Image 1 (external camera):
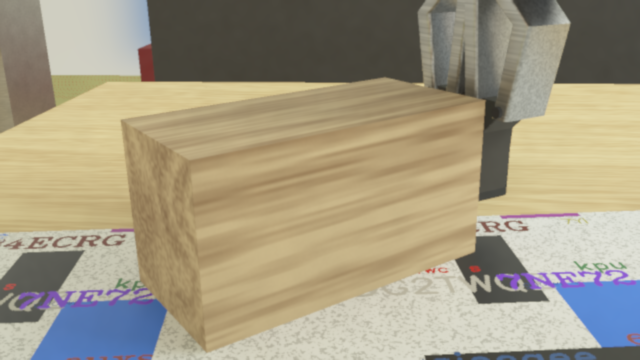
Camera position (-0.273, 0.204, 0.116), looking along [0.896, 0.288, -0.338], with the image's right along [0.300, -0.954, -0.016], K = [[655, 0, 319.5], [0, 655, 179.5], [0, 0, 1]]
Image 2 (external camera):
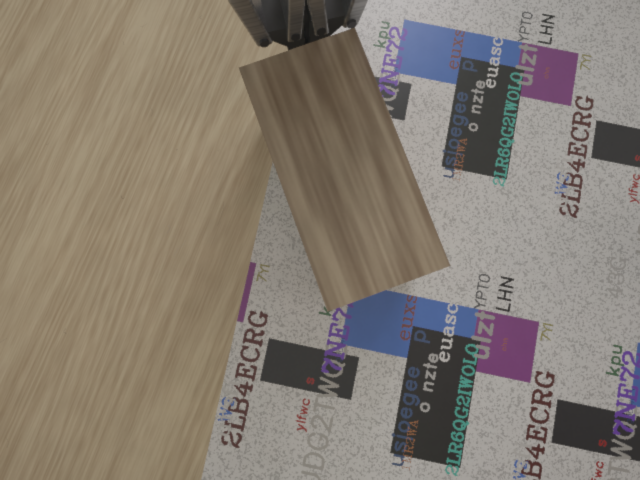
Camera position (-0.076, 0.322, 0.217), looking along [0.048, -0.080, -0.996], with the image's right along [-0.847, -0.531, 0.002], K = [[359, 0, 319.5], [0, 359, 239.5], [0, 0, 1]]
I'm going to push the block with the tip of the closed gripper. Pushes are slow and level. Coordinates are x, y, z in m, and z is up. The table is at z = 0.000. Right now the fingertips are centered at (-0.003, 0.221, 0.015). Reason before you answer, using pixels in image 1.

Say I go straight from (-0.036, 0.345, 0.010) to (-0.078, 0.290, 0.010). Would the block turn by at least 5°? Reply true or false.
Center of mass: (311, 190)
Path: (181, 202) to (259, 260)
Looking along the push, its line passes 0.024 m right of the center of mass.
Pushing on the right turns it counterclockwise.
Answer: true
